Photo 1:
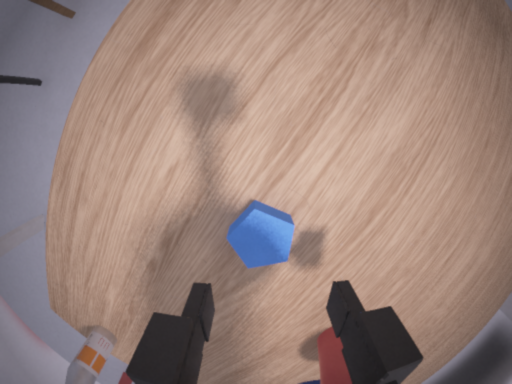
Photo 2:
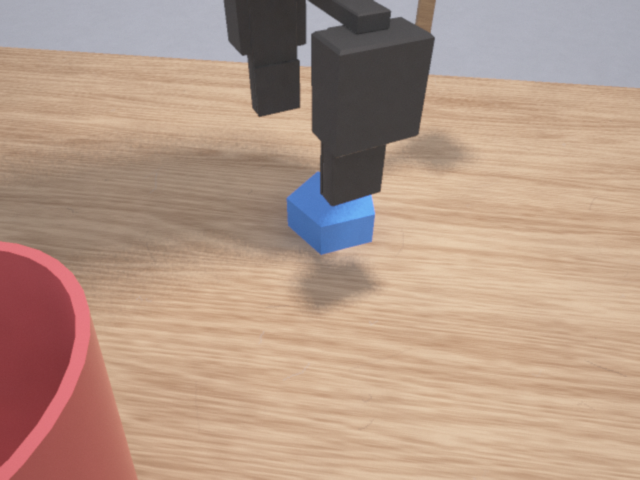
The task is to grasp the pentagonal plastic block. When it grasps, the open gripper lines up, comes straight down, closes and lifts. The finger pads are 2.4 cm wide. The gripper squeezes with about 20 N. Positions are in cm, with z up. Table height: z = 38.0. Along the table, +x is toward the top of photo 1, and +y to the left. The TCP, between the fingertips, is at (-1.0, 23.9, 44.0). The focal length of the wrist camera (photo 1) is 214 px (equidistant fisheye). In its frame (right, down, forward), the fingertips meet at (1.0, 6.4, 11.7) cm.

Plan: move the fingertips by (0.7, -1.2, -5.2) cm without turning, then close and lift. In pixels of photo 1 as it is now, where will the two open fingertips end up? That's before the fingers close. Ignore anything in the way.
(238, 245) and (325, 244)

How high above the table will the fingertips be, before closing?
0.8 cm

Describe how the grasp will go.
A finger hits the pentagonal plastic block on the way in.

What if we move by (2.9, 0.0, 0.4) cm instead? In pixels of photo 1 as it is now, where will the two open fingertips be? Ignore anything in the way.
(206, 262) and (340, 260)

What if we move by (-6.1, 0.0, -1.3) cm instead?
(224, 337) and (310, 335)

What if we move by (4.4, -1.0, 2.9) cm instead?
(213, 268) and (384, 261)

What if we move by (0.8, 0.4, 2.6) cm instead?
(195, 319) and (337, 317)
